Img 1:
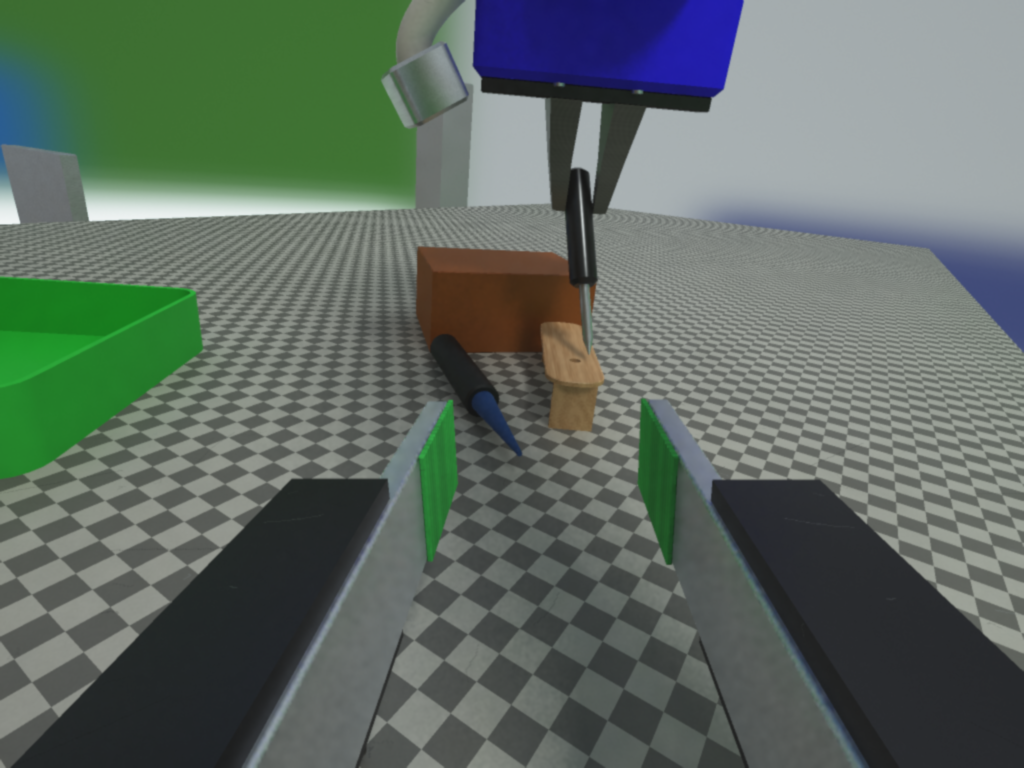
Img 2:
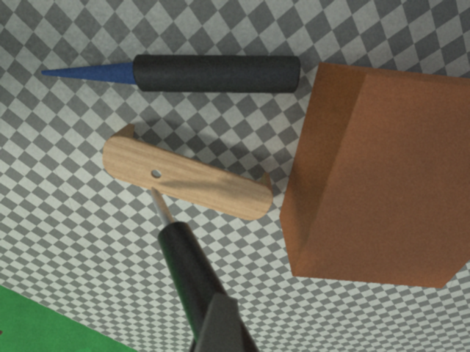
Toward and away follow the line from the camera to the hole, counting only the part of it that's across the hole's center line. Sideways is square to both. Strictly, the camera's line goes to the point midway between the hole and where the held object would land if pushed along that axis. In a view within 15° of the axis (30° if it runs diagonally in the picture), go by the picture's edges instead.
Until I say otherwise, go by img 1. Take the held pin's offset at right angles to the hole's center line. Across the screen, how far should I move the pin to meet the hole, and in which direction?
6.0 mm to the left
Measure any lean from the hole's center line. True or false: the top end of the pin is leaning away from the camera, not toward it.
True
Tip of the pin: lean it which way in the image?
Left
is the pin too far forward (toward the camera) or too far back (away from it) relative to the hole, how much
too far back, 1.1 mm
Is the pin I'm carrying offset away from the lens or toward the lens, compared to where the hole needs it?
It's offset away from the lens.
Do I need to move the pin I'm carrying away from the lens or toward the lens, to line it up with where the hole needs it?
I need to move it toward the lens.
